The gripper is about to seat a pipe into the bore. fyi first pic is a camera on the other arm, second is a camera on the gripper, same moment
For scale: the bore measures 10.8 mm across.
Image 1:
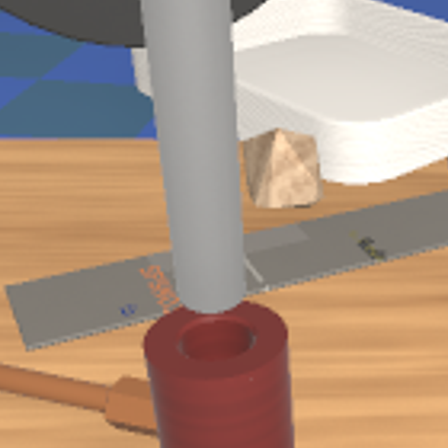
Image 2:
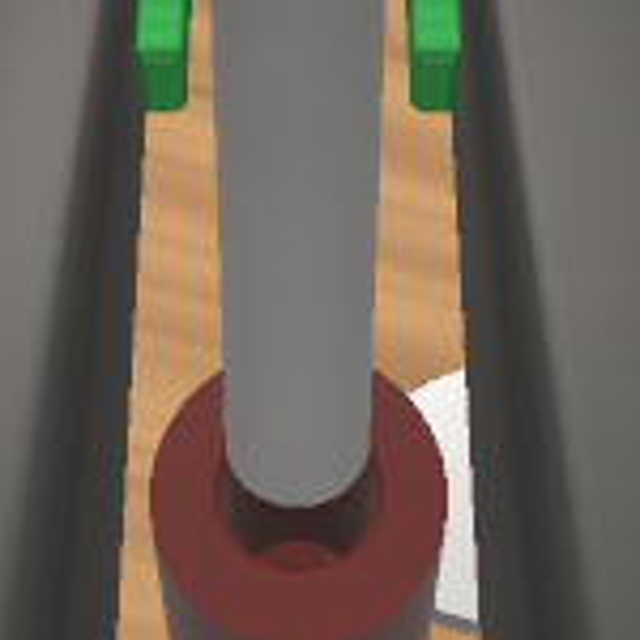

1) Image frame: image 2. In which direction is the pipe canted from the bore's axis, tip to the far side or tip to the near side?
Near side
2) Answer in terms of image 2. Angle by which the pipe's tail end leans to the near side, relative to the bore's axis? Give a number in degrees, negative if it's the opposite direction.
-11
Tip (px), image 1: [211, 290]
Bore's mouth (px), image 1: [216, 336]
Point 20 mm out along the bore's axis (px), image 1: [202, 216]
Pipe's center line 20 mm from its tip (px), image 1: [201, 176]
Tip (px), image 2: [297, 440]
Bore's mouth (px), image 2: [298, 490]
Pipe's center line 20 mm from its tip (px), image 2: [297, 242]
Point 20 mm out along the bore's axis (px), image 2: [298, 362]
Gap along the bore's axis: 8.2 mm
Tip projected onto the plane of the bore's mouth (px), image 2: [297, 489]
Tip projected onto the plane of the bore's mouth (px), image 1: [217, 336]
